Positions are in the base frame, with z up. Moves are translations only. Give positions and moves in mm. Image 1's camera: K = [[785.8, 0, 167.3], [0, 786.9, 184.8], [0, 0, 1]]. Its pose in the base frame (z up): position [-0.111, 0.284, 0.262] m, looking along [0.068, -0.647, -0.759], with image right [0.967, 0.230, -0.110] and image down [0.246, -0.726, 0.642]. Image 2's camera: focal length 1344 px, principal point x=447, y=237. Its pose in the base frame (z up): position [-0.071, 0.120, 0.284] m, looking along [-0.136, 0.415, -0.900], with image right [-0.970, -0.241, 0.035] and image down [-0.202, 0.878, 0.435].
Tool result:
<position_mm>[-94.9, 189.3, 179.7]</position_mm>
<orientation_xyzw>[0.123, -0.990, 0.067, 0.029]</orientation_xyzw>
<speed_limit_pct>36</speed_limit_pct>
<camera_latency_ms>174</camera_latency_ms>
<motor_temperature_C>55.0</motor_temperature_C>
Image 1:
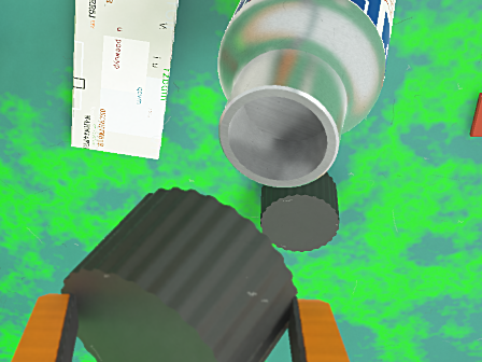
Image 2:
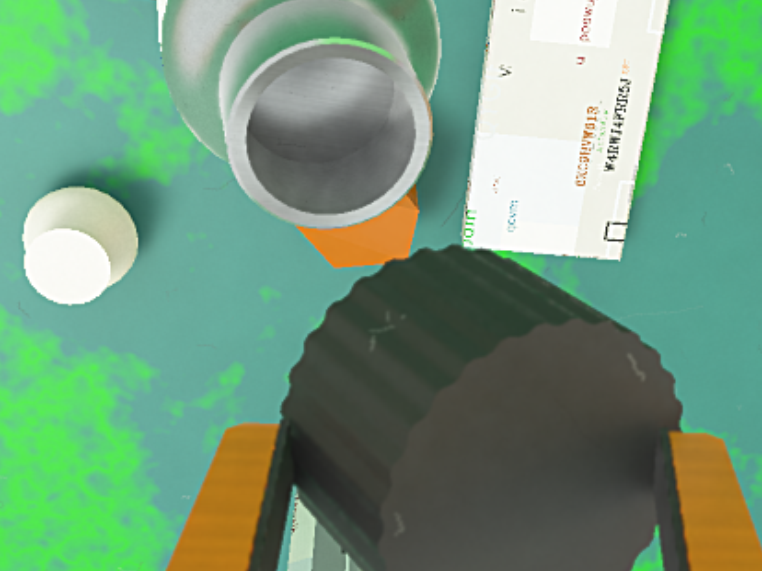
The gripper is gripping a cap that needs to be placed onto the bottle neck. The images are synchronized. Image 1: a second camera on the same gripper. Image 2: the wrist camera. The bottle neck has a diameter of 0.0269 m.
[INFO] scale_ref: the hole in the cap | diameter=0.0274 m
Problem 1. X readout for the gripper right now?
-94.9 mm
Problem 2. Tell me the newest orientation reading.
[0.123, -0.990, 0.067, 0.029]
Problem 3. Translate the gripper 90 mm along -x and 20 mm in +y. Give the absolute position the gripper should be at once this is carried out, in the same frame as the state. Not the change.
[-184.9, 209.3, 179.7]
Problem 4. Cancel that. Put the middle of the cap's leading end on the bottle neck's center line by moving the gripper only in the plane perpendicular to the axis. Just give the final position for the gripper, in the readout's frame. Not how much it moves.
[-90.4, 183.3, 180.5]
